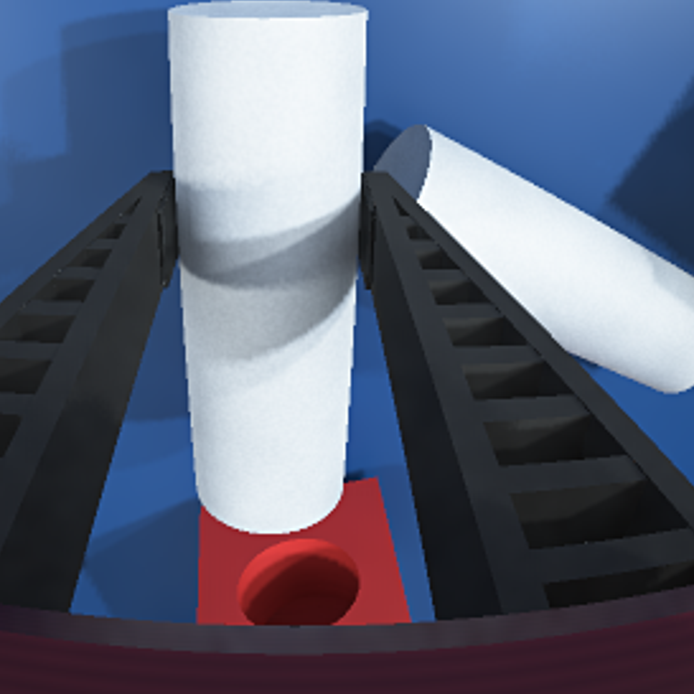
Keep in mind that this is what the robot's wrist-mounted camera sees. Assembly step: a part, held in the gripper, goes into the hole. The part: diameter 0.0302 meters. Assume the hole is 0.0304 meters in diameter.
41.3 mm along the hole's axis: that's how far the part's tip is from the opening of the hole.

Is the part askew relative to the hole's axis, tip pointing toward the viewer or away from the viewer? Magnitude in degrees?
1 degree toward

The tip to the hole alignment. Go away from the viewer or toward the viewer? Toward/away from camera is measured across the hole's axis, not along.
Away

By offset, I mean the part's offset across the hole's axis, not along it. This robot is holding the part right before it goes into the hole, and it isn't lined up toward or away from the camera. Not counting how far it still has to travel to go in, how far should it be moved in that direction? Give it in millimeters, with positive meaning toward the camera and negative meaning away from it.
-2.5 mm

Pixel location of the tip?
(269, 481)

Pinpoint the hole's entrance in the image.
(298, 585)

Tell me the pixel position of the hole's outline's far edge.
(285, 541)

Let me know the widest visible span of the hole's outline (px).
124

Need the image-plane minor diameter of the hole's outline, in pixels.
95

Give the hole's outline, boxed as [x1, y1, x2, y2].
[237, 539, 359, 636]

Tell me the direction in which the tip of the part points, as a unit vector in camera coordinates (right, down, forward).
[0.00, 0.93, 0.37]

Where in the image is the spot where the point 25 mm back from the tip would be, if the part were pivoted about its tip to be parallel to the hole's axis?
(244, 389)

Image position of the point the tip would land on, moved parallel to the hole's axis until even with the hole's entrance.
(301, 592)
